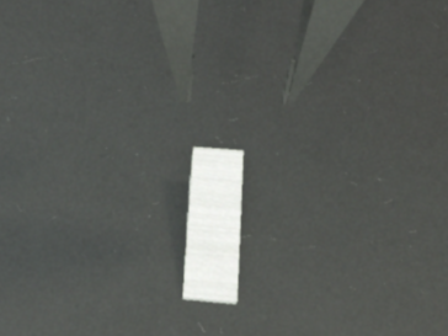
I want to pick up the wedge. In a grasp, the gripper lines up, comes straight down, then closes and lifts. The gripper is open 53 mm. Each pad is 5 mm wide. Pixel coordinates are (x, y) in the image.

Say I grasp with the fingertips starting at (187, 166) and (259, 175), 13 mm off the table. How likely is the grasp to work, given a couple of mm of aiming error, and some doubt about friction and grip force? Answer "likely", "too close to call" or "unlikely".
too close to call
